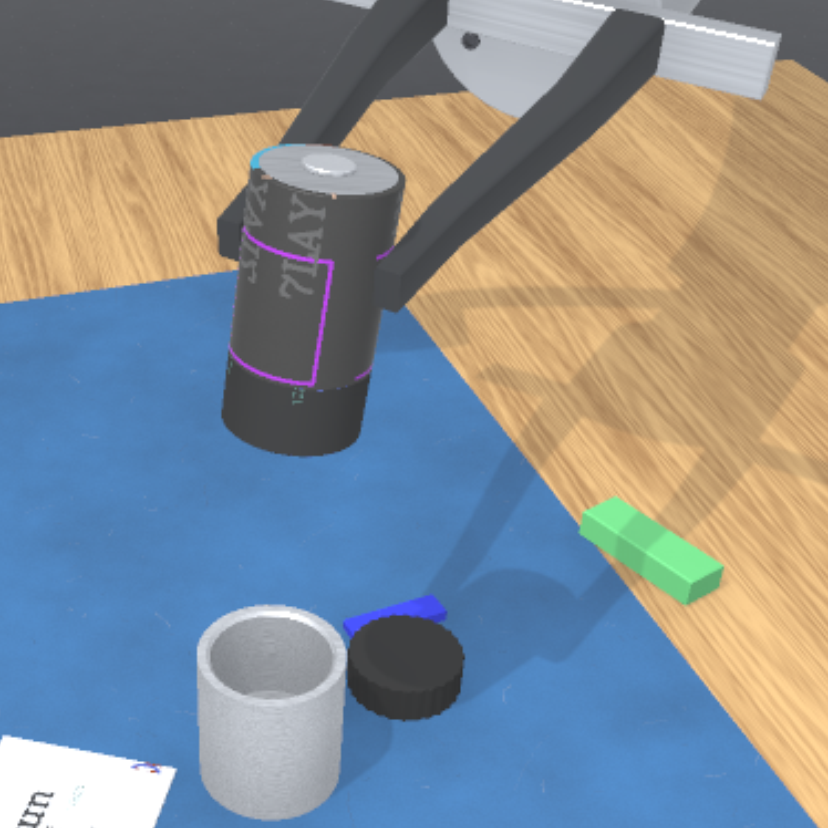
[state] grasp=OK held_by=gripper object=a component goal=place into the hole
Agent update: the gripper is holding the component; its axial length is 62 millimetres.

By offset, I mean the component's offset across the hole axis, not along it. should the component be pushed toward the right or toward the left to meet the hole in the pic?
toward the left
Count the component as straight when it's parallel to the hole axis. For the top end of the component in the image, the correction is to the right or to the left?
left
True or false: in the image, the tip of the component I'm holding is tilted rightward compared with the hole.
False
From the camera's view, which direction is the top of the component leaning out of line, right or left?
Right
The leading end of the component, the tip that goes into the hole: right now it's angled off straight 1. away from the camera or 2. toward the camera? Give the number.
2
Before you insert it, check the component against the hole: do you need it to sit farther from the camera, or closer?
Farther
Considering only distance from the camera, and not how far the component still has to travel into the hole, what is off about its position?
It is too close to the camera
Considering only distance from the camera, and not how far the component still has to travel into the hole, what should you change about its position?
Move it farther from the camera
